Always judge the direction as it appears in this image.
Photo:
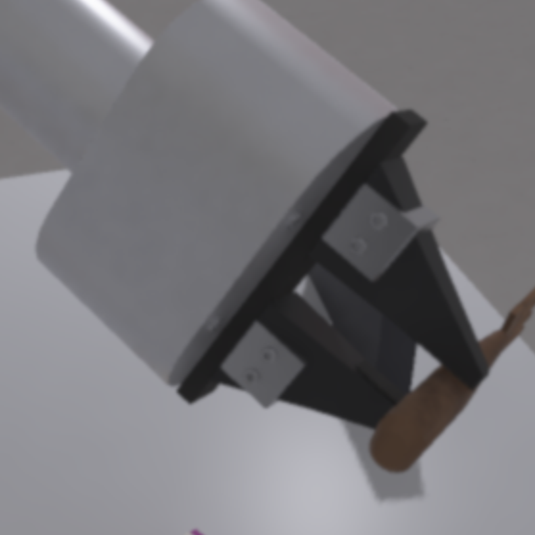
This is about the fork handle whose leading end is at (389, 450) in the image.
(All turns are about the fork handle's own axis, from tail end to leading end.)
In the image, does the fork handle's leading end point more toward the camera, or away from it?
Toward
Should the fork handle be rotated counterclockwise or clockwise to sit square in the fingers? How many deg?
Clockwise, 14°
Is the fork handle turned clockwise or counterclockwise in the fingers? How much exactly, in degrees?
Counterclockwise, 14°
